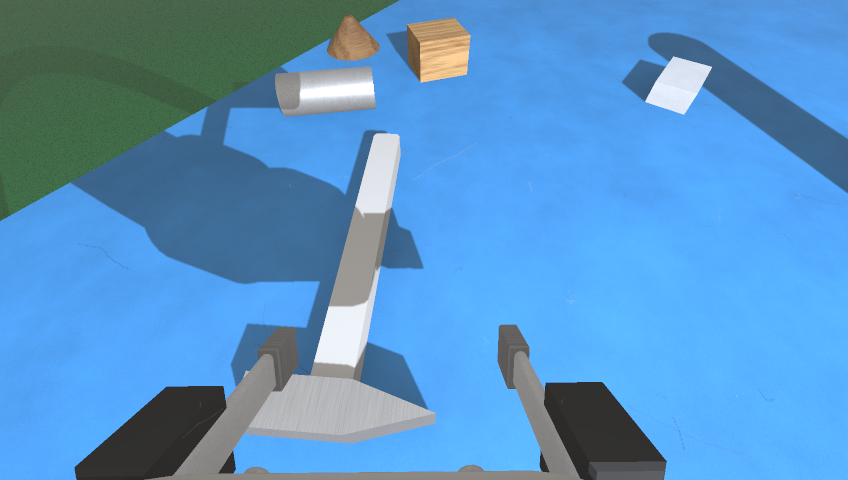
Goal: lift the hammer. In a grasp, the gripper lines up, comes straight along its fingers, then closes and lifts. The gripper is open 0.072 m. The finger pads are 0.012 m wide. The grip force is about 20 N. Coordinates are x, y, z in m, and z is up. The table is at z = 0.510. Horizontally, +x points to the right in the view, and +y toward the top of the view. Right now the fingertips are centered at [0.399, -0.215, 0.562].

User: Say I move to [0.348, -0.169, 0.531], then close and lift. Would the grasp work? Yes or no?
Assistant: No

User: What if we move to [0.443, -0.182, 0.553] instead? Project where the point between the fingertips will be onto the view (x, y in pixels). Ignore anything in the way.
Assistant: [504, 277]

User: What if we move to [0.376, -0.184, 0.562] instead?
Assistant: [344, 273]
